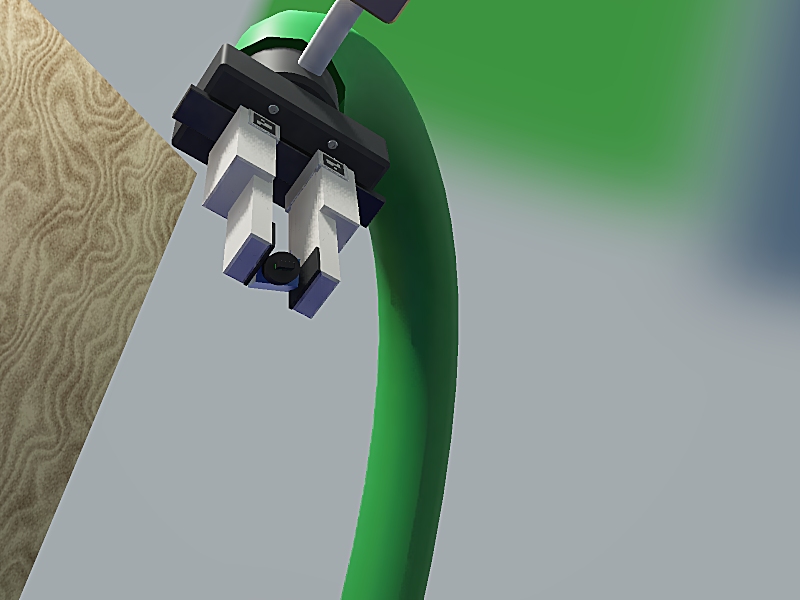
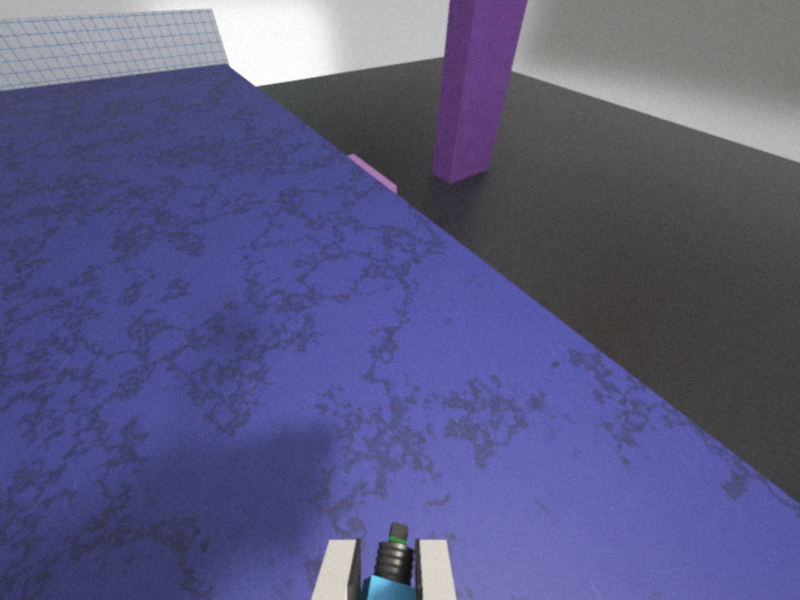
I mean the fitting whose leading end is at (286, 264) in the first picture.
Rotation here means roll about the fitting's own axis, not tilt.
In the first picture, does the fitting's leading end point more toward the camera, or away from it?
Toward
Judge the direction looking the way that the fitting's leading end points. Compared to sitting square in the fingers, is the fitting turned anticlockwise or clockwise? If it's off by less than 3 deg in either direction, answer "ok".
Clockwise
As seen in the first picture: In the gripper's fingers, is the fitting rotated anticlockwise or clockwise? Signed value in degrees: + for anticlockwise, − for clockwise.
20
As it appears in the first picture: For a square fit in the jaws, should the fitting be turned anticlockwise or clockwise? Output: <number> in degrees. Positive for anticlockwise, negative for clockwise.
-20
